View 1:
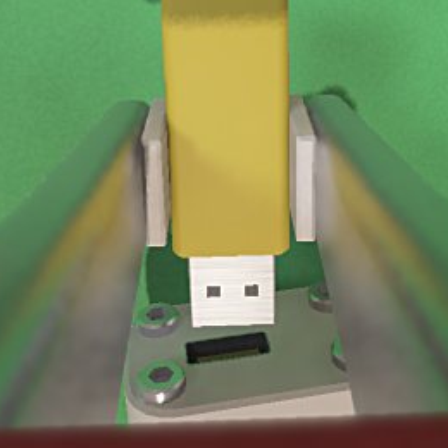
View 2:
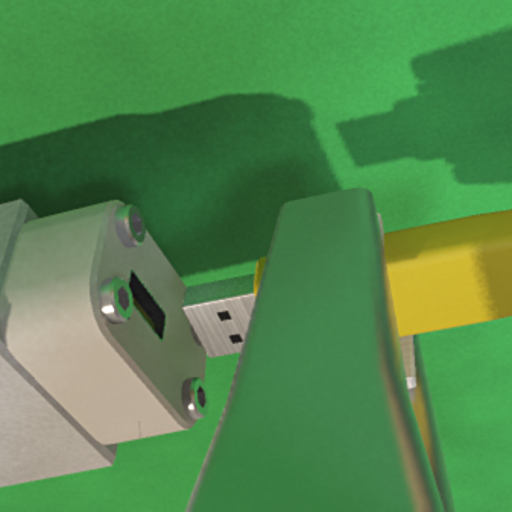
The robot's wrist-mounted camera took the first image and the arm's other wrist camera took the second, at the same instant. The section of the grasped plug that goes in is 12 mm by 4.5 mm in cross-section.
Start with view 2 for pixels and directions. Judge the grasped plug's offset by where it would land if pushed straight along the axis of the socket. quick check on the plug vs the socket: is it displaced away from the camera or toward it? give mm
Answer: toward the camera, 2.6 mm
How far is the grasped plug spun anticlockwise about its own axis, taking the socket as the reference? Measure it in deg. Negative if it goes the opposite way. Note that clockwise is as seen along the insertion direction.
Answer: -7.0
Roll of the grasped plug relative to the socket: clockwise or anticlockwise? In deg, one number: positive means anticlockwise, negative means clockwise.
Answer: -7.0
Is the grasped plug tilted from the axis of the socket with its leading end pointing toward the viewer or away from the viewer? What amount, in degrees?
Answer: Toward, 1.5 degrees
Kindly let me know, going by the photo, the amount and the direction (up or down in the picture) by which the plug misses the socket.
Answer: Down, 4.3 mm
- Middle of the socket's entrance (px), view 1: (227, 348)
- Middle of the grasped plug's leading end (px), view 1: (233, 316)
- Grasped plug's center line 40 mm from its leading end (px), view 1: (226, 50)
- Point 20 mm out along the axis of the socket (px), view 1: (218, 231)
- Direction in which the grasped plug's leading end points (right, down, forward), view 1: [0.02, 0.97, 0.25]
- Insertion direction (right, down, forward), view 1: [0.06, 0.96, 0.26]
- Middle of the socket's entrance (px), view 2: (146, 306)
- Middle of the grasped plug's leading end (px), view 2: (197, 323)
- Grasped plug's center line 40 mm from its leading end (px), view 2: (449, 274)
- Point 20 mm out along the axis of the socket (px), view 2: (263, 279)
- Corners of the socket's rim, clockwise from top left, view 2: (131, 269), (165, 315), (162, 341), (126, 296)
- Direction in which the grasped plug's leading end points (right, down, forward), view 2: [-0.97, 0.21, 0.16]
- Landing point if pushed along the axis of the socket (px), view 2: (145, 334)
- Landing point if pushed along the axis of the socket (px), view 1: (236, 368)
